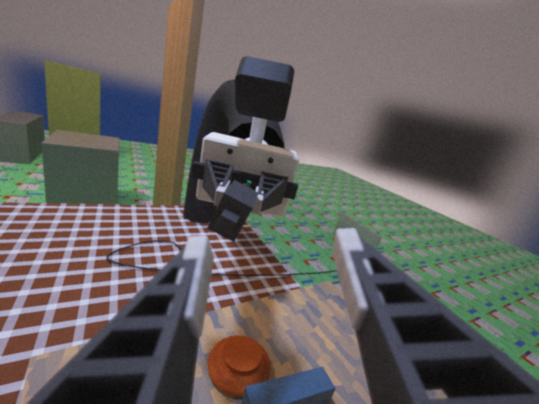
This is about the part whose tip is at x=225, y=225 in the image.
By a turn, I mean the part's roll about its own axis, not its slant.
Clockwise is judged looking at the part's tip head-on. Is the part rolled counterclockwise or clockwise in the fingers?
clockwise
